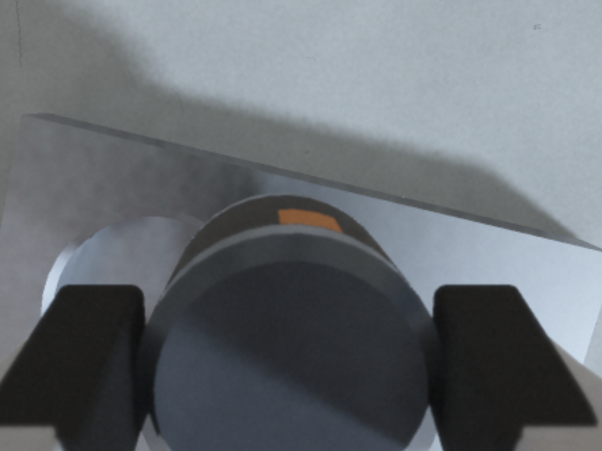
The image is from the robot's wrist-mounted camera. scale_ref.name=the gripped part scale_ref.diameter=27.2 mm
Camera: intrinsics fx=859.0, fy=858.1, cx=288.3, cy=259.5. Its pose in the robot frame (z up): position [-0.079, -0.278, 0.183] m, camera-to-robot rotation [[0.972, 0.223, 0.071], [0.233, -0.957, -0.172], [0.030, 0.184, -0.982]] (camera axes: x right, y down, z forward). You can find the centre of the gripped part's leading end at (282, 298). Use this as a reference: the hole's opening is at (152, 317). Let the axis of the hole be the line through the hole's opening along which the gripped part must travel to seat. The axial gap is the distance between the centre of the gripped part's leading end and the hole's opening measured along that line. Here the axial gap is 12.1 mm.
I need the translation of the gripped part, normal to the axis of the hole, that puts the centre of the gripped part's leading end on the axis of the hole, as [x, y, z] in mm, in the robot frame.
[-16.1, -9.5, 0.0]

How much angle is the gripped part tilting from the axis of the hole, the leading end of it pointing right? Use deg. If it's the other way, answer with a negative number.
0.0

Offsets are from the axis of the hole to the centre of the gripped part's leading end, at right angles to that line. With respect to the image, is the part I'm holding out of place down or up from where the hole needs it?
up

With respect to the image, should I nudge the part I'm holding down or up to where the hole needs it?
down

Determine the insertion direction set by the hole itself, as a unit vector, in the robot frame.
[0.00, 0.00, -1.00]

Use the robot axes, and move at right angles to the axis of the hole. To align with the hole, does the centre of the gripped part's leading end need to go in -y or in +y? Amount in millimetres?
-y, 9.5 mm

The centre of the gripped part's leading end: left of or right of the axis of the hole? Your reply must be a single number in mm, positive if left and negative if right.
-17.9

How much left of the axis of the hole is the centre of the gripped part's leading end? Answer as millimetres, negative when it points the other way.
-17.9

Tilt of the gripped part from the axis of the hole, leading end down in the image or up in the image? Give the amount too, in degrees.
0.0°

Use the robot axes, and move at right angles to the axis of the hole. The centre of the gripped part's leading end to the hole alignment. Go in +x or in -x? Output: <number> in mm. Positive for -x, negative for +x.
+16.1

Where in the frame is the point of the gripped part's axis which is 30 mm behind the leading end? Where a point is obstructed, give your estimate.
(289, 373)

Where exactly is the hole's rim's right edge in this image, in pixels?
(253, 317)

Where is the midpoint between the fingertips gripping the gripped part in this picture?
(288, 345)

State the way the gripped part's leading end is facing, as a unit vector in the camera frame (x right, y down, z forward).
[-0.03, -0.18, 0.98]

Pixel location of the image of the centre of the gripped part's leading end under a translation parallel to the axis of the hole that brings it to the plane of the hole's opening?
(280, 278)

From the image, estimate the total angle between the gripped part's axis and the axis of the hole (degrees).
0.0°
